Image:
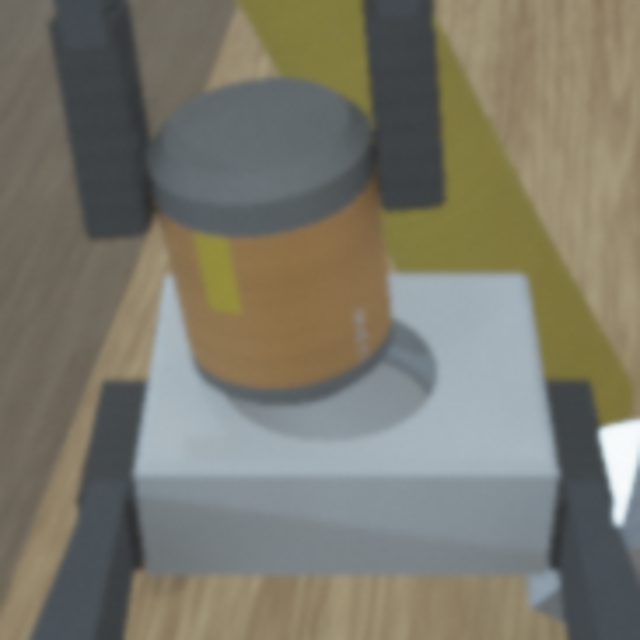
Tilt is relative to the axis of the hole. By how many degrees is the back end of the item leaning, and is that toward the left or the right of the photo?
6.3°, toward the left.

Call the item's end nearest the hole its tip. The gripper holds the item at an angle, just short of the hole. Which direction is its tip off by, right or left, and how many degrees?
Right, 6.3 degrees

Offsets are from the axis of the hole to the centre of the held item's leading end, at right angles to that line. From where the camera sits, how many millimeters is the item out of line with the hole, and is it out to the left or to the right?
4 mm, to the left

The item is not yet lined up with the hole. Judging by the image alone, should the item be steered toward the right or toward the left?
Toward the right

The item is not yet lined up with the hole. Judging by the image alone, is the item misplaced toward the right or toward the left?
Toward the left

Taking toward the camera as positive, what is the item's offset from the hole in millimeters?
-2 mm

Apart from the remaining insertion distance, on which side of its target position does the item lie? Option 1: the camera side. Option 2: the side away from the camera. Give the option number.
2

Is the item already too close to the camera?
No
